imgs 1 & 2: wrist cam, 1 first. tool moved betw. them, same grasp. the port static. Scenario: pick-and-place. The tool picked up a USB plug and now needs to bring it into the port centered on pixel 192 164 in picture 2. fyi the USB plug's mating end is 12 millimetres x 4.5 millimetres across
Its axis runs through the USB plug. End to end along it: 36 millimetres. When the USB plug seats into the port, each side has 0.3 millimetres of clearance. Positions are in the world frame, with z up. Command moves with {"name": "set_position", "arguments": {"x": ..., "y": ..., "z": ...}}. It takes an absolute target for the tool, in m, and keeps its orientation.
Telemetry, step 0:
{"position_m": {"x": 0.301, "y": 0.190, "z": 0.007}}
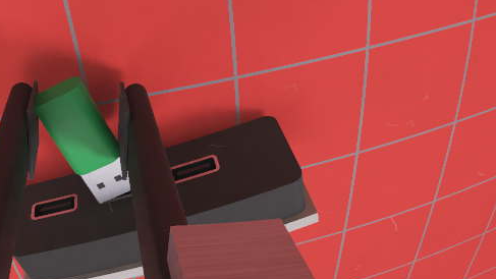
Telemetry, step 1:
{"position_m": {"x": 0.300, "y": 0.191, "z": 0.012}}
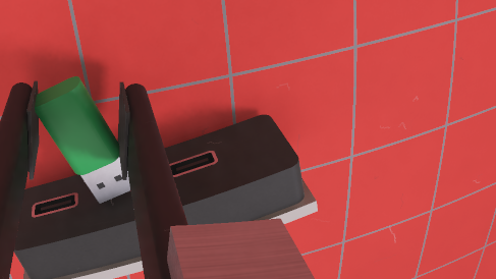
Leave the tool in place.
{"name": "set_position", "arguments": {"x": 0.300, "y": 0.191, "z": 0.012}}
